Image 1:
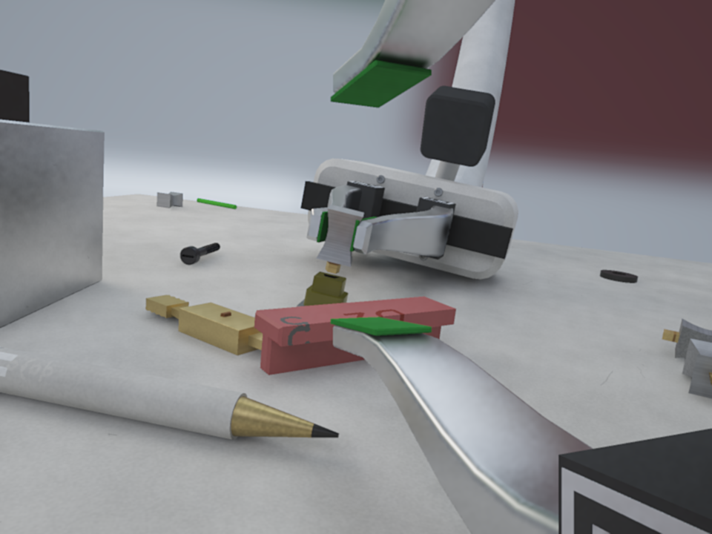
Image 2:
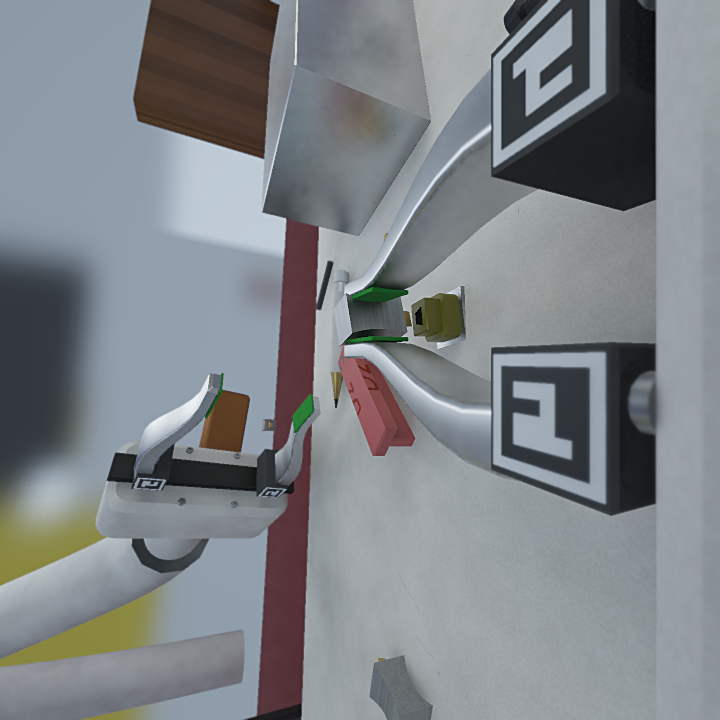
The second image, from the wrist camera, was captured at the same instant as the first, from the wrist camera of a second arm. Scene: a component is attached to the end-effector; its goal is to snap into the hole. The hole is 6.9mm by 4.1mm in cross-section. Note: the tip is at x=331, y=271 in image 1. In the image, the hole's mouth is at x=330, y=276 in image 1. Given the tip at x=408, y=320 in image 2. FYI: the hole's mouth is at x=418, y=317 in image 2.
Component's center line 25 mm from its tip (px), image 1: x=345, y=212

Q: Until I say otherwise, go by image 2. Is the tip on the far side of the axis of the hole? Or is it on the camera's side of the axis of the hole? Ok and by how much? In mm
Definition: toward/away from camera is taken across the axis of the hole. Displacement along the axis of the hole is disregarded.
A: Far side, 3 mm
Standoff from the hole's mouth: 3 mm
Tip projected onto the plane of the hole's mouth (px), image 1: x=330, y=278

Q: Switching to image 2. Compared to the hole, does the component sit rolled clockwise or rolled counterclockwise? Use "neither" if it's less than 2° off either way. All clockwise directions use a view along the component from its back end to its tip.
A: Counterclockwise

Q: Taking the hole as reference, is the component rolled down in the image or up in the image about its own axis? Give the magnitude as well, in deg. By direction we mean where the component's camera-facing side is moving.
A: Up, 8°
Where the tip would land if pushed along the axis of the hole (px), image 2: x=414, y=320

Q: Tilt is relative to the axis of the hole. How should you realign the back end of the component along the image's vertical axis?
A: Tilt it up

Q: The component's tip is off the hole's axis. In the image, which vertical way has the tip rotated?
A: Up
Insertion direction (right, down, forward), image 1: [-0.20, 0.96, 0.21]
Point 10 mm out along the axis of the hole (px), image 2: x=394, y=315

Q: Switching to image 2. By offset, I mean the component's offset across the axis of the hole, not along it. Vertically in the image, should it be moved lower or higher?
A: Higher

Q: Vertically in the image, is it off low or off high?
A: Low
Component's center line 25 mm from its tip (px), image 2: x=344, y=320

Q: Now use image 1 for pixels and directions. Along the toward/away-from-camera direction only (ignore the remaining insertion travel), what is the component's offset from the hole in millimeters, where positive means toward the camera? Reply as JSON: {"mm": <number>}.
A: {"mm": 3}
